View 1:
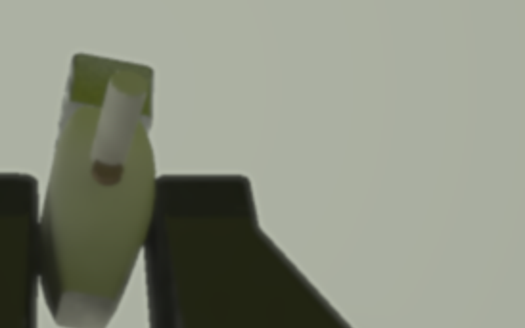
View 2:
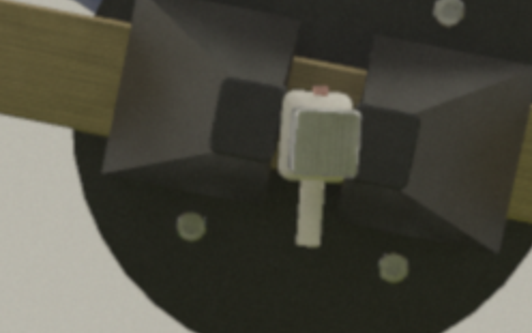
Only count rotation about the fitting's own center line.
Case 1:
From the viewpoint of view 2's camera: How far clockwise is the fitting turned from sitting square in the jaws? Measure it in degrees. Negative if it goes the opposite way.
-8.0
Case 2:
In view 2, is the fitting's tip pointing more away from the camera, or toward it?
Toward
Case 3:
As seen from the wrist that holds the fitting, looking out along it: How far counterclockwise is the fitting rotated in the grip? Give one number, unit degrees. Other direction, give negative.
-8.0
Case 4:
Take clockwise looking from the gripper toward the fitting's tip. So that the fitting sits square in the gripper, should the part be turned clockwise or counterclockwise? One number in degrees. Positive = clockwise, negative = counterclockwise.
-8.0
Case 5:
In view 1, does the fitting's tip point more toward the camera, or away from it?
Away
